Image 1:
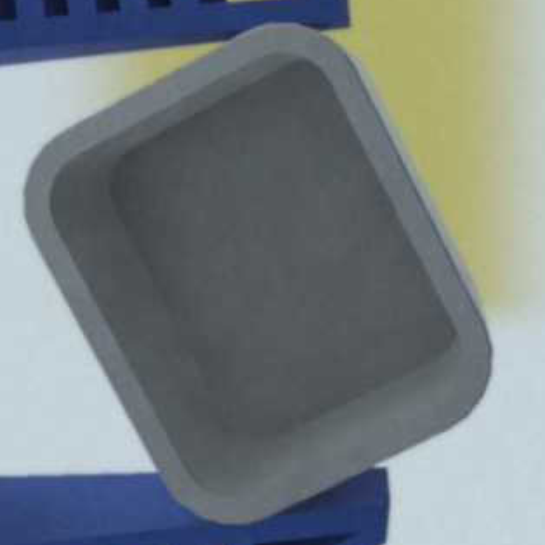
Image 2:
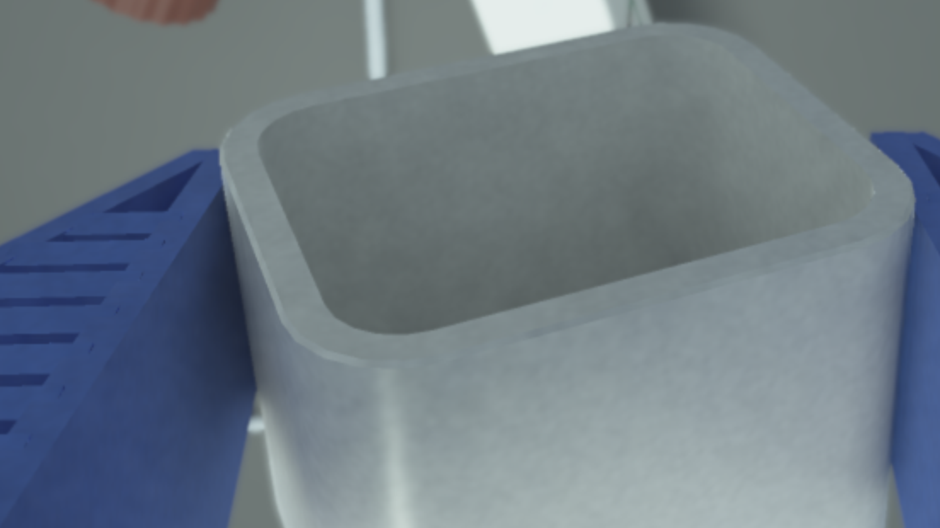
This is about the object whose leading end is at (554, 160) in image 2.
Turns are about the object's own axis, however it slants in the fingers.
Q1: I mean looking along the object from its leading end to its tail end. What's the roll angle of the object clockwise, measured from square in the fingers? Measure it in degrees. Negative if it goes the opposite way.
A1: -22.3
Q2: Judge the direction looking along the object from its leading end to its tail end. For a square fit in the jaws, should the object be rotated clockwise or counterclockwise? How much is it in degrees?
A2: 22.3 degrees clockwise
